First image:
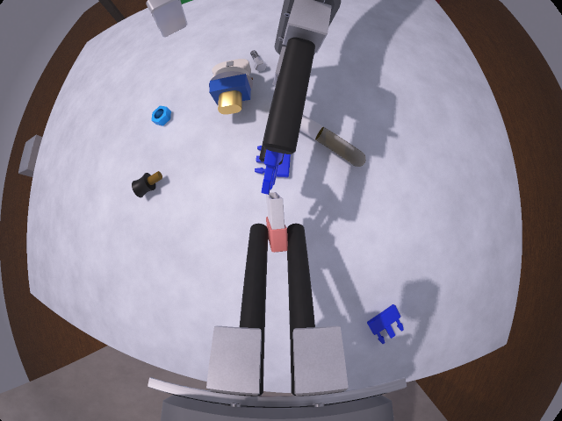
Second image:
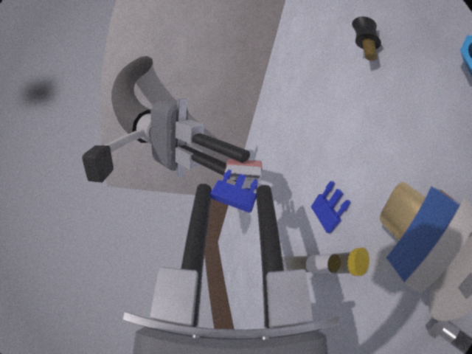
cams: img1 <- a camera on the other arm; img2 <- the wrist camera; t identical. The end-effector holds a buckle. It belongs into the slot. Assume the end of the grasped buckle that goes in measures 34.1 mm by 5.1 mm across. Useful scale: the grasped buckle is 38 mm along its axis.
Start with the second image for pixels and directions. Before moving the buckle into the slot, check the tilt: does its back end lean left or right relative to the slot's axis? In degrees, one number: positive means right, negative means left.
-9.4
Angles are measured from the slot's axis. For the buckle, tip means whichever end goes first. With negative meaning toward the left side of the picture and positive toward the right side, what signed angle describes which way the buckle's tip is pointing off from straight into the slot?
+9.4°
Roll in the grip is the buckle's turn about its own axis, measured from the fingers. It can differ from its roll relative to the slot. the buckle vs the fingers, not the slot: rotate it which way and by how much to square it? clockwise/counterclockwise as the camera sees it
counterclockwise, 10.8°
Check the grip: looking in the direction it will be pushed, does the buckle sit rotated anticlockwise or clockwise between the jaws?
It sits rotated clockwise between the jaws.
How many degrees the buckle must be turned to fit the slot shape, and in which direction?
13.1° counterclockwise
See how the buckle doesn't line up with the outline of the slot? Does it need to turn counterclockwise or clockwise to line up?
counterclockwise
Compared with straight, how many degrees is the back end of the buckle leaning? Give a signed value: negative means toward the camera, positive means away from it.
+15.2°
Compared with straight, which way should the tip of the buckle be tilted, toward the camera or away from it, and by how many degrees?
Away from the camera, 15.2°
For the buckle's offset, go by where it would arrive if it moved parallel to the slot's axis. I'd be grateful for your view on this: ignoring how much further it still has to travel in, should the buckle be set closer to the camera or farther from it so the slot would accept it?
farther
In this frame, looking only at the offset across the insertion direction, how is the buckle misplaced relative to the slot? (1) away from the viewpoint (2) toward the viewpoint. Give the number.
2
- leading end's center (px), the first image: (268, 188)
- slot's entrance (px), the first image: (273, 195)
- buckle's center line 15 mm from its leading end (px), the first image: (272, 168)
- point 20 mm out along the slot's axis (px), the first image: (271, 167)
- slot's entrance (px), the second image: (242, 176)
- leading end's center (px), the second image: (242, 176)
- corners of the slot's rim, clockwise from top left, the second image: (225, 173), (260, 175), (259, 180), (225, 178)
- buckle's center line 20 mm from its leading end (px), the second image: (236, 189)
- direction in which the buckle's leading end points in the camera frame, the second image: [0.30, -0.61, 0.73]
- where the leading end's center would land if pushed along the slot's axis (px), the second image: (242, 174)
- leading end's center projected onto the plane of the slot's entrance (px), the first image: (268, 195)
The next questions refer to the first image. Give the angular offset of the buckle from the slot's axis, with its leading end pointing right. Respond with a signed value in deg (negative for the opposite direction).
-14.8
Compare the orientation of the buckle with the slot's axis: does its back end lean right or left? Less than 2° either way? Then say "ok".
right
